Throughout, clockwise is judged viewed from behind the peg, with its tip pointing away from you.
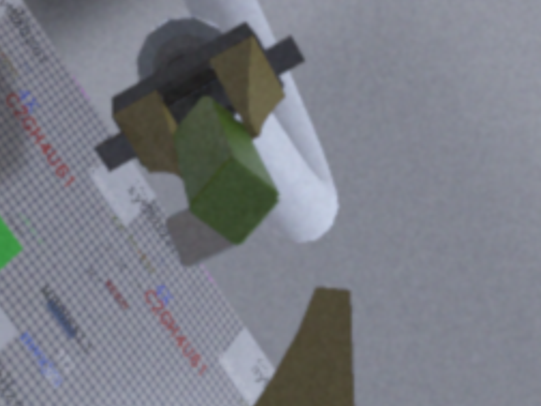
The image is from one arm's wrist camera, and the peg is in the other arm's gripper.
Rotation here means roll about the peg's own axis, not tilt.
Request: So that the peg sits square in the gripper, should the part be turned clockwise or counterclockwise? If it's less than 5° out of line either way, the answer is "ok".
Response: counterclockwise

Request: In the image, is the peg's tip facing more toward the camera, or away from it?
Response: toward
